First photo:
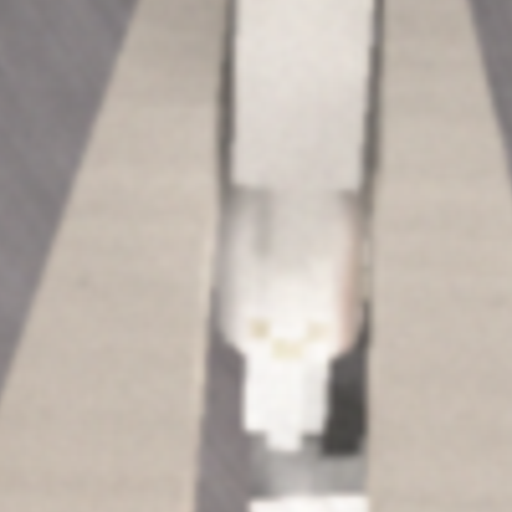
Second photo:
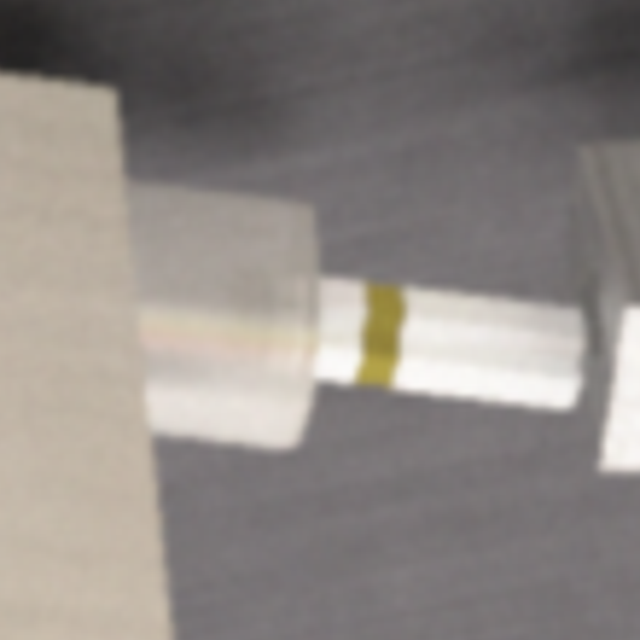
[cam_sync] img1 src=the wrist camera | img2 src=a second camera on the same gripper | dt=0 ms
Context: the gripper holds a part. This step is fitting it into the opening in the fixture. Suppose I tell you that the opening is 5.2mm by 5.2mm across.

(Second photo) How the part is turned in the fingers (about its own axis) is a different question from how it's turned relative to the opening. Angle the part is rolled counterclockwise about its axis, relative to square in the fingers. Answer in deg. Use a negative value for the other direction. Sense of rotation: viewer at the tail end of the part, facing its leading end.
0
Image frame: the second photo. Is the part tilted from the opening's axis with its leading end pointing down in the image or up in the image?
down
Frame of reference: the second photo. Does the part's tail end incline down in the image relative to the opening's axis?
no
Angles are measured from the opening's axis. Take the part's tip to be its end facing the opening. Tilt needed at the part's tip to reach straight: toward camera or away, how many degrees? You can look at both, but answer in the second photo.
Toward, 5°
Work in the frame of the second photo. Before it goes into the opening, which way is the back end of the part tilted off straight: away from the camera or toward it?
The back end is tilted 5° toward the camera.
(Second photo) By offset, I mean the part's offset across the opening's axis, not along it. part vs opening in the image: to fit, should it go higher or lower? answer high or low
high
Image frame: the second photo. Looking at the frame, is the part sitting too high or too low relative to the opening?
Too low
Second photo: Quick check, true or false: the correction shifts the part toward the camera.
True
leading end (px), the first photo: (284, 419)
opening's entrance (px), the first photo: (340, 420)
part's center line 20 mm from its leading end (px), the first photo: (295, 189)
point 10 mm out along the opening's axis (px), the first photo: (314, 321)
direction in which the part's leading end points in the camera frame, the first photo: [-0.03, 0.74, 0.67]
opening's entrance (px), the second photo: (590, 306)
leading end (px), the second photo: (570, 358)
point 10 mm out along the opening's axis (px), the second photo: (369, 320)
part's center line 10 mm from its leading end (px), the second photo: (357, 331)
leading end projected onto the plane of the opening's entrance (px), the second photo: (584, 357)
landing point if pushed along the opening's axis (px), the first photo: (286, 425)
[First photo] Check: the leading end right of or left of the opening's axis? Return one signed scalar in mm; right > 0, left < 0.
-3.2
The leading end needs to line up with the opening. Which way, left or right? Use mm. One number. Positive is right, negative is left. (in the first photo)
3.2
